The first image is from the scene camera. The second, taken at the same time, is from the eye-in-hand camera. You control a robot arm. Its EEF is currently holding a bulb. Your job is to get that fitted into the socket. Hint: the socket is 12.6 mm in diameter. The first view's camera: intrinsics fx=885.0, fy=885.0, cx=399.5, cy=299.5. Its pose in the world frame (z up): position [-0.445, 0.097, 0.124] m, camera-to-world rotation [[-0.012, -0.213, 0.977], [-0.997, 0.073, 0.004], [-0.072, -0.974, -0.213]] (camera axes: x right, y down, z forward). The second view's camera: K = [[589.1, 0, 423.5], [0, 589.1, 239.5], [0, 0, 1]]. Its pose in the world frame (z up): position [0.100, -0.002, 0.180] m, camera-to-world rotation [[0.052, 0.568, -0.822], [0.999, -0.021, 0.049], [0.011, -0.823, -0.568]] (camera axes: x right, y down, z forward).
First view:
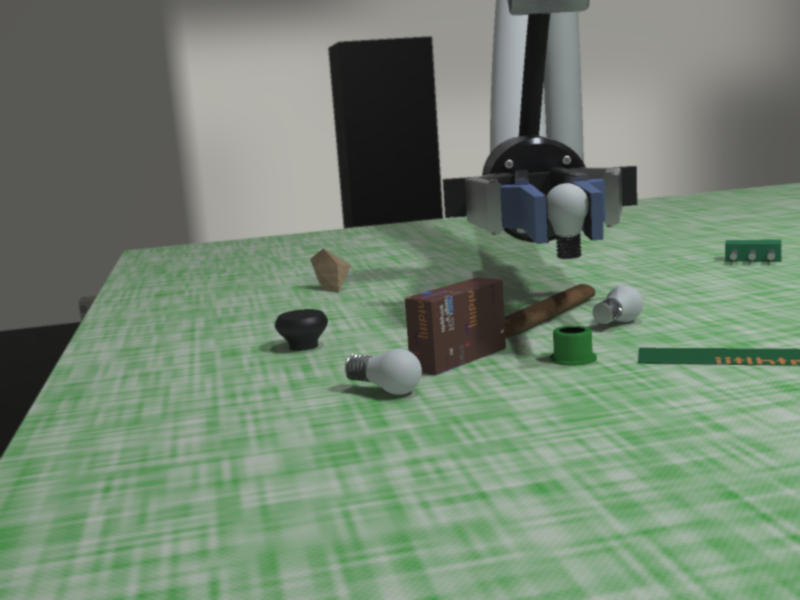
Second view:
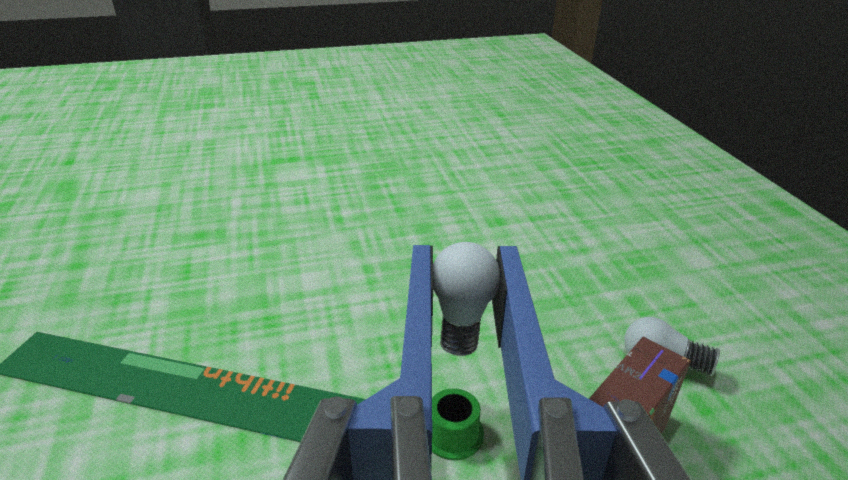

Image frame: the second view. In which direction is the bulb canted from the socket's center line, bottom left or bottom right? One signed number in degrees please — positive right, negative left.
-2
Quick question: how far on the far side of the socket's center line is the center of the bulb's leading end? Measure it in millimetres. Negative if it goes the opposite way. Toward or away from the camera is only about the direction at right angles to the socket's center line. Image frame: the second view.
-4
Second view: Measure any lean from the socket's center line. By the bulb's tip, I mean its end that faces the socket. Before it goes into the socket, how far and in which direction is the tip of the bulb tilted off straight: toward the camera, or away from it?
7° toward the camera
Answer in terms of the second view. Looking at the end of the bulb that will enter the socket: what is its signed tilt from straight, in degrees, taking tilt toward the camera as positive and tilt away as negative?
7°
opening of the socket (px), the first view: (572, 330)
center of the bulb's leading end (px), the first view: (569, 256)
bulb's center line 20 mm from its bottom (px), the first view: (567, 215)
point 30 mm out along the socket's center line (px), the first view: (570, 268)
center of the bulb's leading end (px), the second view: (458, 345)
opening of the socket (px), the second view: (454, 407)
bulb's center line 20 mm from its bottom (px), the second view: (464, 290)
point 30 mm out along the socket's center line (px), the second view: (458, 346)
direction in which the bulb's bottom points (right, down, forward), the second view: [-0.05, 0.89, 0.46]
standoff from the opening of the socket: 35 mm
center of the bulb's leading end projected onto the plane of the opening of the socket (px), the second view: (454, 418)
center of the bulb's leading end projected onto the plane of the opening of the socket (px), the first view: (571, 327)
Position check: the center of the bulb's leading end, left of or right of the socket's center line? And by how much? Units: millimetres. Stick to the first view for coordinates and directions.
0 mm
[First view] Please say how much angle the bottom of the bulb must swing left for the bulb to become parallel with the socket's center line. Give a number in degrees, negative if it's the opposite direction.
1
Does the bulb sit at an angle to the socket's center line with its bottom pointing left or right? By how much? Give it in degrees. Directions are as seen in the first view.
1 degree right
